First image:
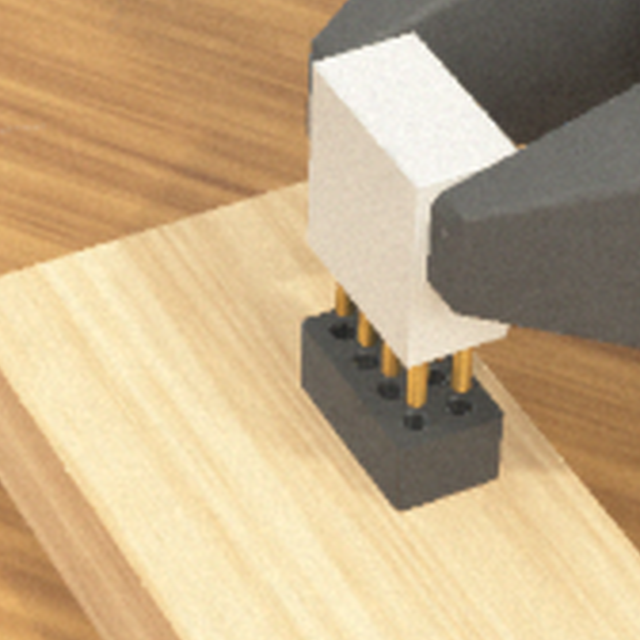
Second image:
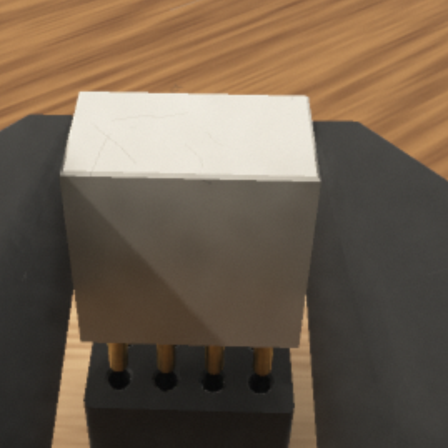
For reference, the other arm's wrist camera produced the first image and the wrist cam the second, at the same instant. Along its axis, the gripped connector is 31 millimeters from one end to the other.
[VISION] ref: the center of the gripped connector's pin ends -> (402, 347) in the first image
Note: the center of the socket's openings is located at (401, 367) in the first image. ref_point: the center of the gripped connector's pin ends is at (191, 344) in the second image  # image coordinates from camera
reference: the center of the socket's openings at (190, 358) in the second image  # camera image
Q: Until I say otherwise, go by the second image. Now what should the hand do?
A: It's lined up and straight, so push it straight in.
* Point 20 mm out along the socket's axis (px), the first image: (409, 214)
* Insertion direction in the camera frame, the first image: [0.02, 0.69, 0.72]
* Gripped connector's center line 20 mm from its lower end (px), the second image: (191, 215)
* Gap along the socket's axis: 3 mm
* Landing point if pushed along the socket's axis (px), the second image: (191, 358)
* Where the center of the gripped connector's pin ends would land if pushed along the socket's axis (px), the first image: (401, 366)
